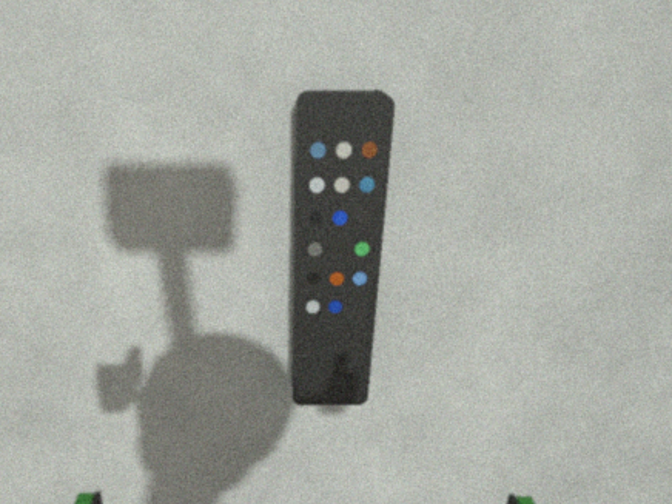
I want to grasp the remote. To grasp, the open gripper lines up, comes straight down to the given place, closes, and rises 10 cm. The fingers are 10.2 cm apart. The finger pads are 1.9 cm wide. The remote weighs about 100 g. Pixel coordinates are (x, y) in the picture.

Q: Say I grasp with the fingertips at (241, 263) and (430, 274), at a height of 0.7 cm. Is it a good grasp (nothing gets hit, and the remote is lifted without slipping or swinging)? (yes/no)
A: yes
